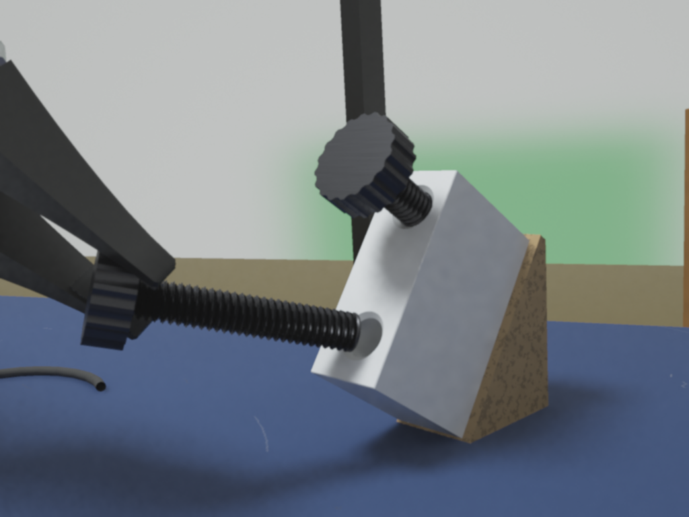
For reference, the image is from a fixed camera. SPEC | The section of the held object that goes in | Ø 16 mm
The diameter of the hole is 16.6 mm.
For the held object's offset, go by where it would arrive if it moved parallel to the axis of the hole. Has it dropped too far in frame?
Yes
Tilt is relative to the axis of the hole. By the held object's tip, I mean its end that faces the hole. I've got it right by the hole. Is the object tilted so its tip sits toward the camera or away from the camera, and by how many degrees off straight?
Tip toward the camera, 21.3°
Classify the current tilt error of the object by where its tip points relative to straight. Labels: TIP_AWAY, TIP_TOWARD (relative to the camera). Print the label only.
TIP_TOWARD
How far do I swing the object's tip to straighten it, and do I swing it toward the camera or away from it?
21.3°, away from the camera
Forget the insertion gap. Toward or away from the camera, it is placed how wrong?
Too far away from the camera
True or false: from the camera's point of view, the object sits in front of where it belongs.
False
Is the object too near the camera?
No
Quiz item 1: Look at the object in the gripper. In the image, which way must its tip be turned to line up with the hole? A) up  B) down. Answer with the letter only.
B
